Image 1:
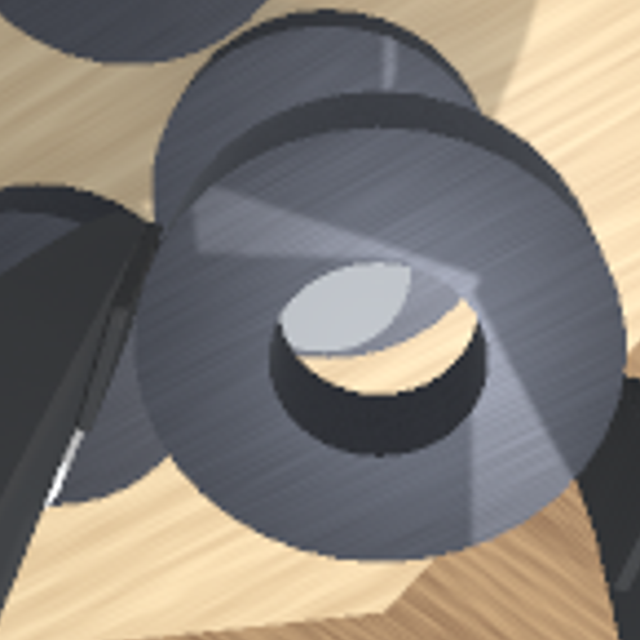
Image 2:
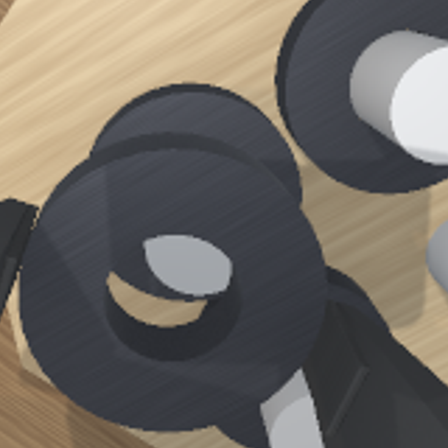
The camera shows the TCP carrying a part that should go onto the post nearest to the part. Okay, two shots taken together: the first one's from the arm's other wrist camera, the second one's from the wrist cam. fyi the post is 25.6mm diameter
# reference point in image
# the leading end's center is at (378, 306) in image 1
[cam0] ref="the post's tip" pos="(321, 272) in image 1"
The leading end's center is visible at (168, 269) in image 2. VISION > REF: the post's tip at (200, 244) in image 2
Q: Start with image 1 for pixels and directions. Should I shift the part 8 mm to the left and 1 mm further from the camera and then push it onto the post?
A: Yes. It's already straight, so go ahead.
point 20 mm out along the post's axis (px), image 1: (317, 336)
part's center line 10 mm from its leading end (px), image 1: (378, 343)
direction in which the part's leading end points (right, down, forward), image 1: [0.04, -0.38, 0.92]
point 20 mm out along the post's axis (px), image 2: (209, 282)
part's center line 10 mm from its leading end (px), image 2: (171, 289)
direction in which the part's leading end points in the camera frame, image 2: [-0.04, -0.30, 0.95]
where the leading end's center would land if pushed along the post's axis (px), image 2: (166, 246)
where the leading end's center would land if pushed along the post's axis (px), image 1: (376, 269)
